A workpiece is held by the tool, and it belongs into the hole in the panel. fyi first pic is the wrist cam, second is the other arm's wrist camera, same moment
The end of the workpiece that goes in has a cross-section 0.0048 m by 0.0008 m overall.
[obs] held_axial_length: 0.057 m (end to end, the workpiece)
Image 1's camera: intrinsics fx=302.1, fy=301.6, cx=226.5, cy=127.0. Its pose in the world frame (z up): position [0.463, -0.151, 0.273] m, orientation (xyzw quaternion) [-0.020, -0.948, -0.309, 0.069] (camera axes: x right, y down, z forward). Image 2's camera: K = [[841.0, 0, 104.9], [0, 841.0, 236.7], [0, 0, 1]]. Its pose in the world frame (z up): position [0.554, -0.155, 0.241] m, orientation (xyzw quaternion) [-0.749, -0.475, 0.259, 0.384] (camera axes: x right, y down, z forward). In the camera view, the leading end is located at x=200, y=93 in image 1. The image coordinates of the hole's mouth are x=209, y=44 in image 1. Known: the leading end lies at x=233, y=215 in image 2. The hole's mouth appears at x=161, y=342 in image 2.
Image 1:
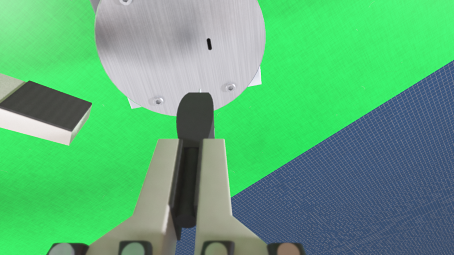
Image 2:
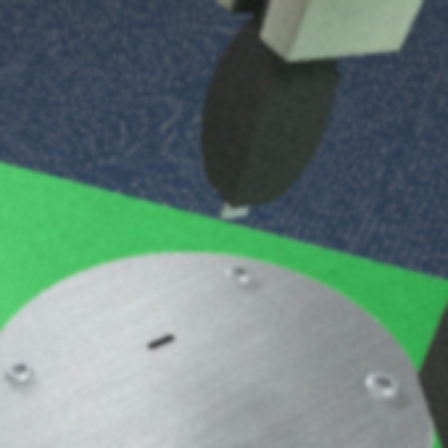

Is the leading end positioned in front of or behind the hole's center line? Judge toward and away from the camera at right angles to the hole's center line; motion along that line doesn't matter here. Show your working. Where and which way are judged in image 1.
Image 1: leading end at x=200, y=93, hole at x=209, y=44
Image 2: leading end at x=233, y=215, hole at x=161, y=342
Let g be the gap along the axis, d the offset away from image 1's camera, and s the offset to the right in image 1
s ≈ -8.1 mm
In image 1 it looks 17.6 mm out along the axis: 0.36 g + 0.93 d + 0.07 s = 17.6
In image 2 it looks 20.7 mm out along the axis: 0.74 g + 0.4 d + 0.54 s = 20.7
Solving: g = 29.5 mm, d = 8.1 mm
So: Behind

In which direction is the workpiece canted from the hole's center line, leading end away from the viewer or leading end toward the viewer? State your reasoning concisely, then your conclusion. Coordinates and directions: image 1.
Leading end at x=200, y=93
50 mm back along its center line: x=188, y=198
If it were straight, that would be at x=213, y=183
The difference has a component of 12.2 px away from the viewer
At about 2.47 px/mm, that's 12.2 / 2.47 = 4.9 mm
Its tail end leans asin(4.9 / 50) = 6° that way, so its leading end points toward the viewer
So: Toward

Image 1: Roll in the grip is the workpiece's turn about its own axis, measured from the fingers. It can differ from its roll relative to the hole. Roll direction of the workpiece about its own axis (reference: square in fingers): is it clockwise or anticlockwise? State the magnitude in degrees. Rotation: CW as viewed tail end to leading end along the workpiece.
0°

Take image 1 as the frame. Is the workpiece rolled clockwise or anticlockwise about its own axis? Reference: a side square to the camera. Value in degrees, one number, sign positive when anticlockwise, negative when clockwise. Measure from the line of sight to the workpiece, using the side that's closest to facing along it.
8

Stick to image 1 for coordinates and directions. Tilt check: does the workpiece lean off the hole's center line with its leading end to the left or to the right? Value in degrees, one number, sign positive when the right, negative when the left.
9

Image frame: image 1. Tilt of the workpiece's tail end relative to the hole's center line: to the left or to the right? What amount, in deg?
Left, 9°
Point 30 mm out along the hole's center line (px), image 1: x=216, y=72
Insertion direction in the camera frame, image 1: [-0.14, -0.58, 0.80]
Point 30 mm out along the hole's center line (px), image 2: x=163, y=205
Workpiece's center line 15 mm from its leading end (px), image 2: x=257, y=137
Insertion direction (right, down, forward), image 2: [0.02, 0.82, 0.57]
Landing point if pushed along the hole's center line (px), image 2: x=223, y=349
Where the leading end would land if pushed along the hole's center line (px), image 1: x=195, y=63

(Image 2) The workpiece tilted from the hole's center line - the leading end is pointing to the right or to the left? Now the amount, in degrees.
Left, 10°

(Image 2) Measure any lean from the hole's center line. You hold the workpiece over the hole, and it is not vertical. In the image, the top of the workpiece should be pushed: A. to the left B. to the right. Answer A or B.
A
